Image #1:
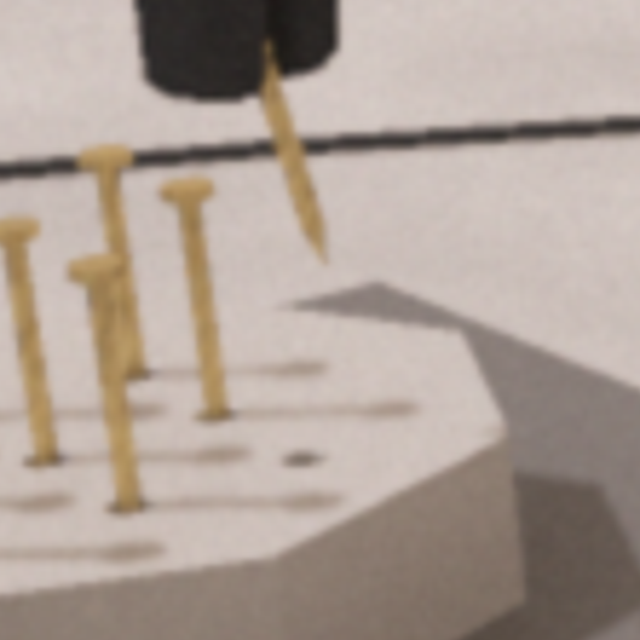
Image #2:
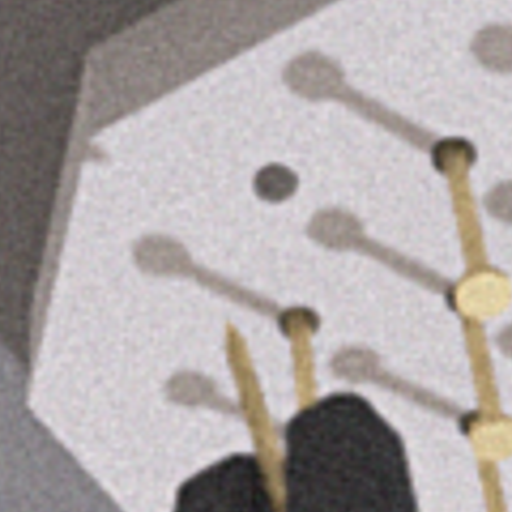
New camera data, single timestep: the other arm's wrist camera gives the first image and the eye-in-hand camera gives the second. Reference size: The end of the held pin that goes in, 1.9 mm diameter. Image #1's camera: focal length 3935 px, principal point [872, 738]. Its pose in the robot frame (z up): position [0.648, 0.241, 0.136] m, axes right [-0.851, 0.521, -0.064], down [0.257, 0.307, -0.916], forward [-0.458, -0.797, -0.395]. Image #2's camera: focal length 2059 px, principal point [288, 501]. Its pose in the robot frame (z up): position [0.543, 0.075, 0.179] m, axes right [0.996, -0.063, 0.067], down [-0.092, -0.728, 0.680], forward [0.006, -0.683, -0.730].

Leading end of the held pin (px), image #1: [325, 264]
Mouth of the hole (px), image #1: [304, 457]
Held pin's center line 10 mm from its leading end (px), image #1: [283, 134]
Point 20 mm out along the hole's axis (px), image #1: [271, 193]
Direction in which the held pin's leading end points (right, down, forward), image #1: [0.25, 0.89, 0.37]
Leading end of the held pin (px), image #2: [227, 319]
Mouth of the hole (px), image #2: [274, 183]
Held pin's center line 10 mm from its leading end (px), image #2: [256, 413]
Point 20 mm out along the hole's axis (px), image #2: [292, 342]
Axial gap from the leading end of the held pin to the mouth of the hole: 13.2 mm
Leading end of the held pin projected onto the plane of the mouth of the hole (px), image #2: [219, 217]
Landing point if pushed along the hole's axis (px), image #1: [346, 435]

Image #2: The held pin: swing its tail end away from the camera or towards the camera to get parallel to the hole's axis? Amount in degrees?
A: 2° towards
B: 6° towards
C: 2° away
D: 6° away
B

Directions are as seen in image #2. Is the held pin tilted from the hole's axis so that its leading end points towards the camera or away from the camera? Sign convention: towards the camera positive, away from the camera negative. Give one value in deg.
6

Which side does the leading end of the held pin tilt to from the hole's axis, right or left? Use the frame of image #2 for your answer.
Left

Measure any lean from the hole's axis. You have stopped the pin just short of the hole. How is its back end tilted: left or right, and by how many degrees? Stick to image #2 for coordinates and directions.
Right, 9°

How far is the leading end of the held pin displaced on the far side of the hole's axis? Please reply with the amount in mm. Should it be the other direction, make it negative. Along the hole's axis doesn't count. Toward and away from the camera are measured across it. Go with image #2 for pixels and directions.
2.7

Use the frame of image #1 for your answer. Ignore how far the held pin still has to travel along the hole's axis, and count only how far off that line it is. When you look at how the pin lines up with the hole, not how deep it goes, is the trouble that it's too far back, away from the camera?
Yes

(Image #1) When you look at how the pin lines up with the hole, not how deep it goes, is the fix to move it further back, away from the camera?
No
